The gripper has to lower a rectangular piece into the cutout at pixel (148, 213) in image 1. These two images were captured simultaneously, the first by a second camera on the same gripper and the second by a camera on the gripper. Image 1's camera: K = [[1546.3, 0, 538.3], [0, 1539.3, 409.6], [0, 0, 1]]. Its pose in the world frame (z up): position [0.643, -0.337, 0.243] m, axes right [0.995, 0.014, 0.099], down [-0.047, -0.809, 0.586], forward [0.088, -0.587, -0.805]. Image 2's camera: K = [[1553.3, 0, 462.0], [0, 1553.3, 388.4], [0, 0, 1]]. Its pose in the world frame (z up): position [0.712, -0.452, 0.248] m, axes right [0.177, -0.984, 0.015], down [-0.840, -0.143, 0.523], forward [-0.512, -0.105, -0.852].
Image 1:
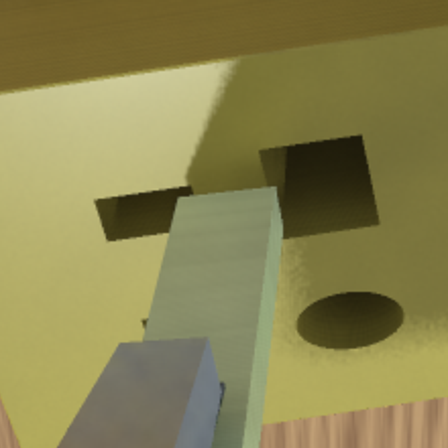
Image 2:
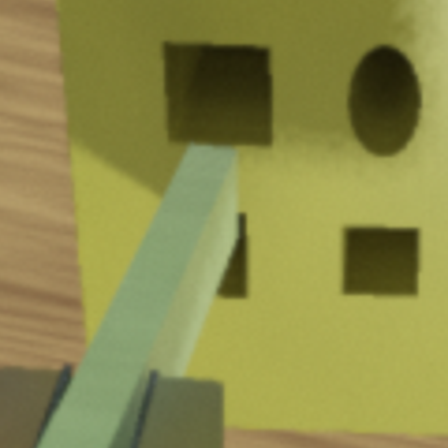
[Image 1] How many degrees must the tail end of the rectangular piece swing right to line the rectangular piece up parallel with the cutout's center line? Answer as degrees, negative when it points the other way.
1
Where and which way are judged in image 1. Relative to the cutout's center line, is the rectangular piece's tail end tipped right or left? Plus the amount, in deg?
left, 1 degree
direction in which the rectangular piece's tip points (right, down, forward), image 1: [-0.09, -0.54, 0.84]
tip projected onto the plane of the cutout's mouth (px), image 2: (217,178)
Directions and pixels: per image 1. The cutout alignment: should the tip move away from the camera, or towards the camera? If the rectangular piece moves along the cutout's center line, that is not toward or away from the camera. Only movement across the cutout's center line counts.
away
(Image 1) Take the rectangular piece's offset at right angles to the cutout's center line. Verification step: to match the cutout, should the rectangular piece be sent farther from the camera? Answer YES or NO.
YES
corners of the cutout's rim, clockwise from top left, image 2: (198,211), (246,213), (248,298), (201,297)
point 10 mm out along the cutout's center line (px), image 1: (140,250)
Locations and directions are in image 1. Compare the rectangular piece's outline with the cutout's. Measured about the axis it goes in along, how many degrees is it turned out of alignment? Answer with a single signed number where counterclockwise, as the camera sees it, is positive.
-2 degrees
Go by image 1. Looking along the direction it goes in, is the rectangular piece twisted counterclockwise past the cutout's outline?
No.
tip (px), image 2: (213,191)
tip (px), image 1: (231,213)
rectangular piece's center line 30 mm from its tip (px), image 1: (211,321)
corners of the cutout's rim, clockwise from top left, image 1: (93,199), (191,185), (203,227), (107,241)
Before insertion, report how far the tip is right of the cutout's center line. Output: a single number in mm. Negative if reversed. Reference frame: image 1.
10.7
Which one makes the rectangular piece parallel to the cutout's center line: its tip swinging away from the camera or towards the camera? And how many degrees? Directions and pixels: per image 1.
towards, 3 degrees
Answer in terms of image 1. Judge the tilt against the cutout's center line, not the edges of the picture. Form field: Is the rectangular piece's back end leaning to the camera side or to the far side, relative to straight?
The back end leans 3° to the camera side.
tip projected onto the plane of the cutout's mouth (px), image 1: (233,198)
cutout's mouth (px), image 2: (224,255)
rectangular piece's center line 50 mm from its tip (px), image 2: (128,385)
